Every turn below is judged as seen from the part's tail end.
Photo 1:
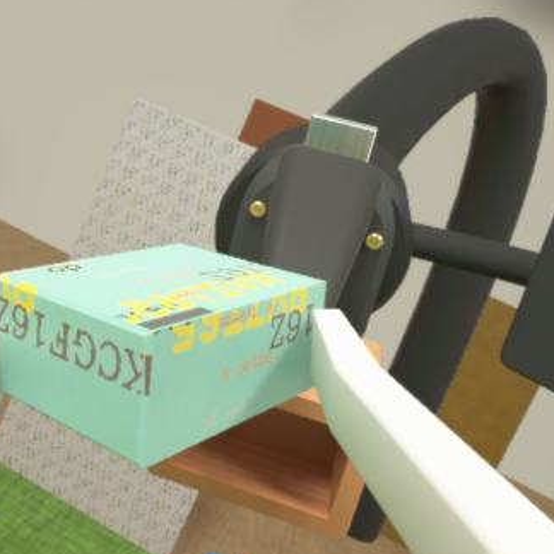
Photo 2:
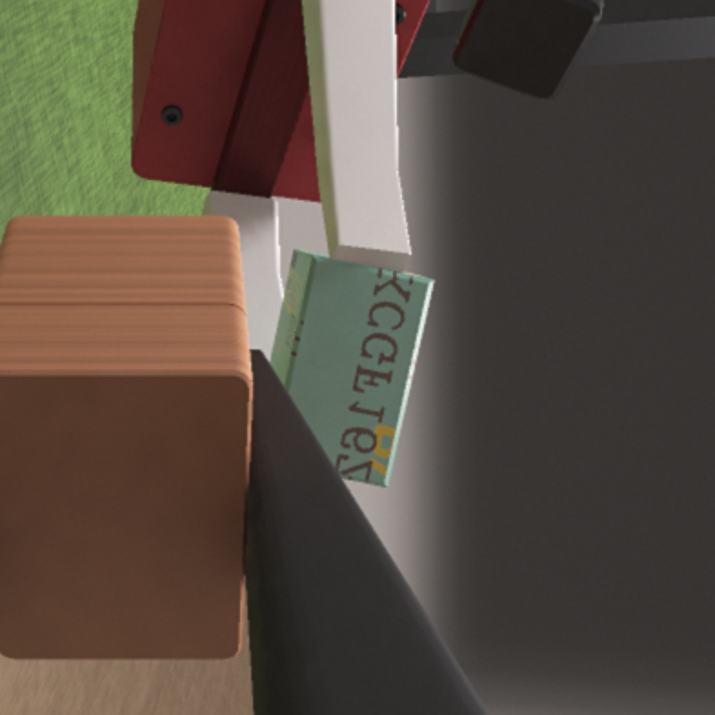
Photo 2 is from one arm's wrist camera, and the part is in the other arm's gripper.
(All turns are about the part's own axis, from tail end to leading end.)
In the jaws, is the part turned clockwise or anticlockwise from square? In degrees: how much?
5.6° clockwise
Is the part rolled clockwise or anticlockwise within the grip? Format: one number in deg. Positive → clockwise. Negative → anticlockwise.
5.6
